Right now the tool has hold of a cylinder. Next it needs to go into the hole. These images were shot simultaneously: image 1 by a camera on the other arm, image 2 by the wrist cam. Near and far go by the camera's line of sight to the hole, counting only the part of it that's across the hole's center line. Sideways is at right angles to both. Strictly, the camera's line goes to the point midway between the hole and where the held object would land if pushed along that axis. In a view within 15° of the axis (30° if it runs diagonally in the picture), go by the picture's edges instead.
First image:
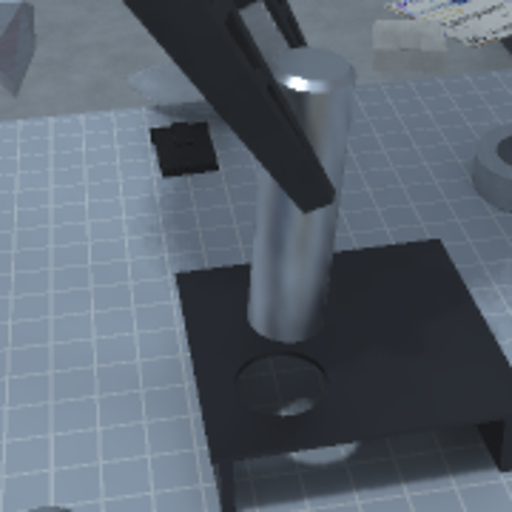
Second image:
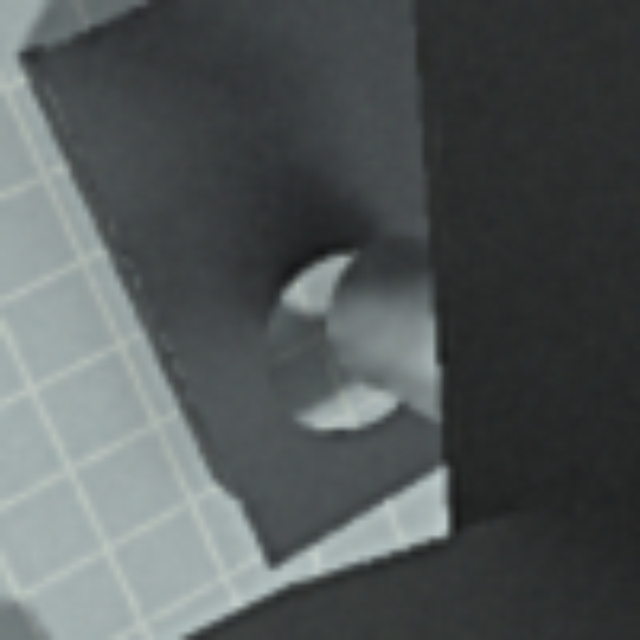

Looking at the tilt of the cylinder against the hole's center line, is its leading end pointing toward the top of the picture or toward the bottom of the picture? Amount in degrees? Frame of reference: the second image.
Down, 3°
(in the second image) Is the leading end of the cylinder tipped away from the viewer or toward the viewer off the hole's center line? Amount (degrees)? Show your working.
If it were straight, the cylinder would be seen about 27° from end-on
It's seen about 32° from end-on
Its rear end leans 32 - 27 = 5° away from the viewer, so its leading end points toward the viewer
=> Toward, 5°
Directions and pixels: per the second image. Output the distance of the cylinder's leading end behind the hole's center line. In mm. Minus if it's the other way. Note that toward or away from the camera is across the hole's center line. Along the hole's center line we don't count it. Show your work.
The second image: leading end at (391,308), hole at (351,344)
The first image: leading end at (285,321), hole at (281,382)
Let g be the gap along the axis, d the offset away from the second image's camera, and s the offset downward in the second image
s ≈ -5.6 mm
In the second image it looks 1.6 mm out along the axis: 0.45 g + 0.89 d + 0.02 s = 1.6
In the first image it looks 13.3 mm out along the axis: 0.74 g - 0.48 d - 0.47 s = 13.3
Solving: g = 11.8 mm, d = -4.0 mm
=> -4.0
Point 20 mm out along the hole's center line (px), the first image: (279,312)
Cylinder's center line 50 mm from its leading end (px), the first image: (305,131)
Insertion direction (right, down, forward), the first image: [0.03, 0.87, 0.49]
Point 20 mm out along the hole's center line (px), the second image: (425,388)
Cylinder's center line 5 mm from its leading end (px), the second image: (414,317)
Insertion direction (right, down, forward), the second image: [-0.51, -0.14, 0.85]
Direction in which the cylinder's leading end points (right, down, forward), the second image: [-0.60, -0.13, 0.79]
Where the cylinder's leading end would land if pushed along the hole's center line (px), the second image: (349,285)
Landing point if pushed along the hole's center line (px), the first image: (285,361)
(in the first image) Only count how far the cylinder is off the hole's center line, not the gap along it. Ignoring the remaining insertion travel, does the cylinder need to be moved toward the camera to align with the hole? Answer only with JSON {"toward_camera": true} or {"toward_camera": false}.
{"toward_camera": true}
